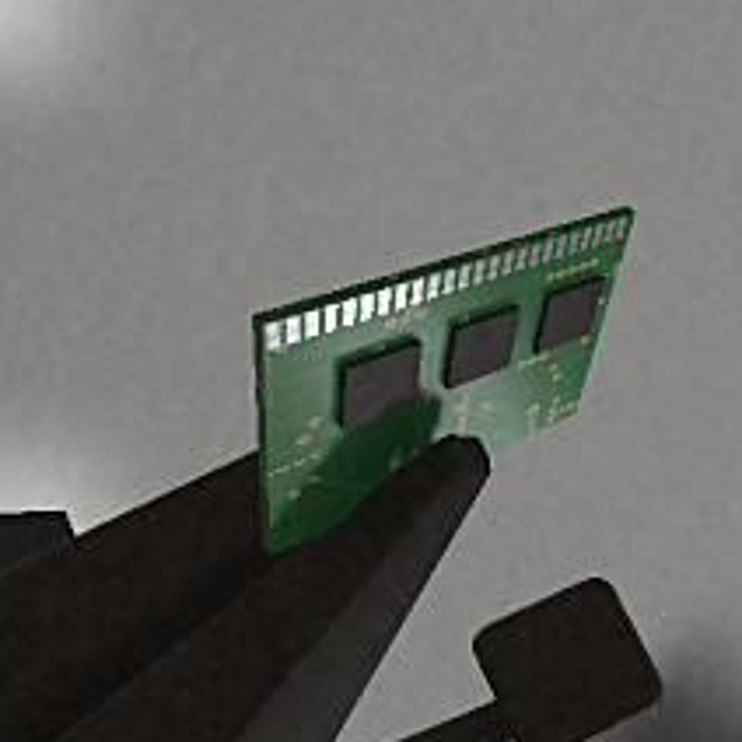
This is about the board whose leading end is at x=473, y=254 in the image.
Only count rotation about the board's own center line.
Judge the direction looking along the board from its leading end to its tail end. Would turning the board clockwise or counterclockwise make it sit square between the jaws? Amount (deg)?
Clockwise, 13 degrees
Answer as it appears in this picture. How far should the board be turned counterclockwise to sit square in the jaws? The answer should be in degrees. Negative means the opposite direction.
-13
